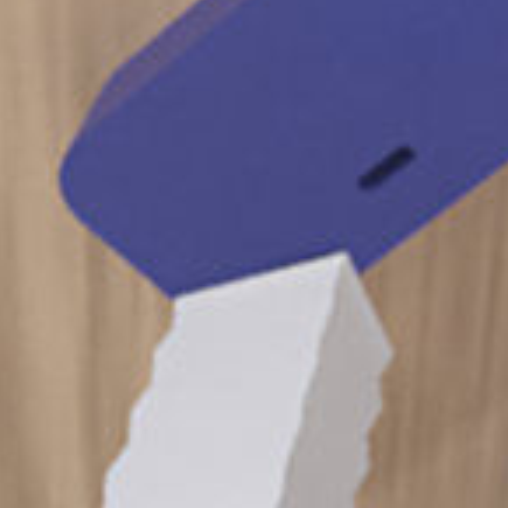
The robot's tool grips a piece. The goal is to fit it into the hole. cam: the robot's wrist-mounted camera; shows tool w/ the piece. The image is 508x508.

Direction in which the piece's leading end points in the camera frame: [-0.01, -0.51, 0.86]
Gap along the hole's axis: 21 mm
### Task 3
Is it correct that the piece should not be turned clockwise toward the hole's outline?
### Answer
Yes
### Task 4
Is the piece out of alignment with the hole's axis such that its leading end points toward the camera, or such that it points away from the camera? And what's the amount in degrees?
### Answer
0°
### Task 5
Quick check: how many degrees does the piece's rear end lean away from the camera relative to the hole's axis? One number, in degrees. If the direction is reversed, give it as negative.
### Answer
0
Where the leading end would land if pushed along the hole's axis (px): (345, 133)
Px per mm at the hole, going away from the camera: 10.0
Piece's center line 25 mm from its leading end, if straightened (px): (237, 475)
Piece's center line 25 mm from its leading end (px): (239, 477)
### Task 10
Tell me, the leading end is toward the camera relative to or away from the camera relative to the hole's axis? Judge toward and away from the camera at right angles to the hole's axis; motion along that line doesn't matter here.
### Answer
Toward
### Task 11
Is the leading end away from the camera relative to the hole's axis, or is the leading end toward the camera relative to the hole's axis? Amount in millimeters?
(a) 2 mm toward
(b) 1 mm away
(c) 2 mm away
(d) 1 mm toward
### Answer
a
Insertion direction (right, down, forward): [-0.01, -0.50, 0.87]
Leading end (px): (303, 267)
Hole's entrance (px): (386, 169)
